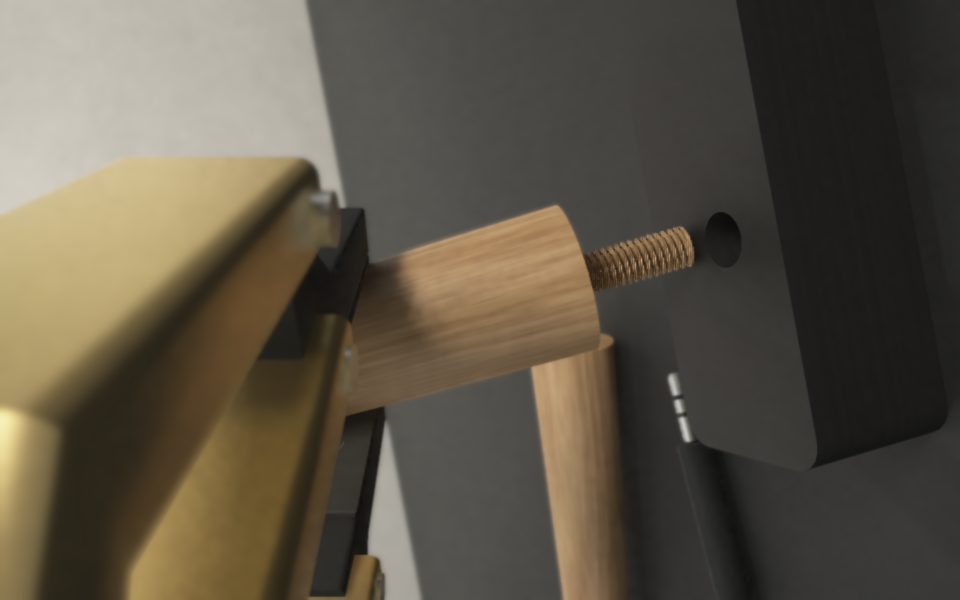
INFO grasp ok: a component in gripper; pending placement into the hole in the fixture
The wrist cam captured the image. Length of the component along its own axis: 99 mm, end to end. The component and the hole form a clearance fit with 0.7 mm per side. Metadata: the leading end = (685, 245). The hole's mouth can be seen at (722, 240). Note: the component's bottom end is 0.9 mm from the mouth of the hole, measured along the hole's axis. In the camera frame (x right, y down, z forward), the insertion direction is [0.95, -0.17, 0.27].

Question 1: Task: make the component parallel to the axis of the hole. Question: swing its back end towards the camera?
Yes
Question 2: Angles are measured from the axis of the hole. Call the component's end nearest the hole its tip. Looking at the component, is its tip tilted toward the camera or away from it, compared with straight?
toward
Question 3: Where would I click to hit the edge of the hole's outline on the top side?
(718, 212)
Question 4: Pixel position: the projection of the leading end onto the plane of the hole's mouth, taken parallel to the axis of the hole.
(691, 245)
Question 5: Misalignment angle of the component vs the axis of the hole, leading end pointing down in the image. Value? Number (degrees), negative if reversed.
-6
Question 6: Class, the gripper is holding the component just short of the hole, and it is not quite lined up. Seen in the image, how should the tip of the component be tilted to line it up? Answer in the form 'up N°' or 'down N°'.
down 6°
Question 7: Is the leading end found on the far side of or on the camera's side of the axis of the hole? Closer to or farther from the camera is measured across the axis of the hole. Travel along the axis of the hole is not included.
Far side
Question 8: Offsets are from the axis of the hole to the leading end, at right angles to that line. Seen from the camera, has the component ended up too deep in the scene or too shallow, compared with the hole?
Too deep
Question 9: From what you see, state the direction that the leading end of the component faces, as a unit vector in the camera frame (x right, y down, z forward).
[0.96, -0.28, 0.03]
